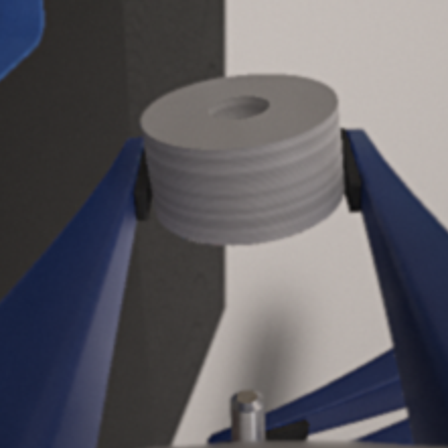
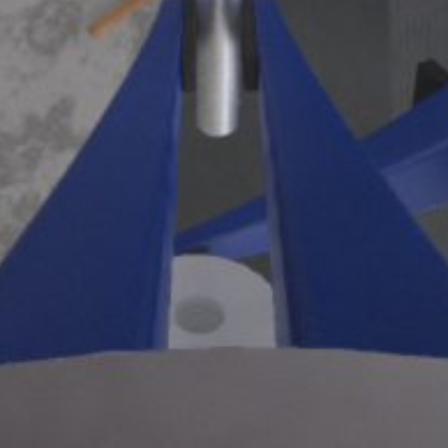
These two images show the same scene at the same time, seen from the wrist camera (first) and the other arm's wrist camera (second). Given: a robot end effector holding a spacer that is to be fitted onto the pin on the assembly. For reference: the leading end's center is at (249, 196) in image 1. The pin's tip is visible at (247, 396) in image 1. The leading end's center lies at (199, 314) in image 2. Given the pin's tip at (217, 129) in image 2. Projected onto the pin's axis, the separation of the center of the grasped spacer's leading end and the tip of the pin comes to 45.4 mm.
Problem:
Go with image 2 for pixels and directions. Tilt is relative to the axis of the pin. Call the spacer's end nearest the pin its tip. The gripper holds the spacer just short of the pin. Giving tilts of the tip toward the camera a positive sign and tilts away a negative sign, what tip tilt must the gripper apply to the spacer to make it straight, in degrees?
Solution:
-3°
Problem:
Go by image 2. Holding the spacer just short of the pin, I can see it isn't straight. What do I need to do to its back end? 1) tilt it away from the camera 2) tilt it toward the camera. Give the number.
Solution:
2
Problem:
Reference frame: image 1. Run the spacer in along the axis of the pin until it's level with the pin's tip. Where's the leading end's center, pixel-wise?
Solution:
(254, 383)
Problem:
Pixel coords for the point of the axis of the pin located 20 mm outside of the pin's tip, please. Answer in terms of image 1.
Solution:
(245, 322)
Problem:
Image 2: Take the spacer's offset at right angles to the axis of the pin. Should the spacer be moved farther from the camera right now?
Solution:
Yes
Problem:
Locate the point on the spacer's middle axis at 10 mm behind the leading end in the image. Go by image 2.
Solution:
(196, 342)
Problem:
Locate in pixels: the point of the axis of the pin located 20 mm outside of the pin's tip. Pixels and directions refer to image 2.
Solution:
(216, 214)
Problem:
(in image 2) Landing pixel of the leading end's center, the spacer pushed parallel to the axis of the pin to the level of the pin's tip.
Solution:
(199, 139)
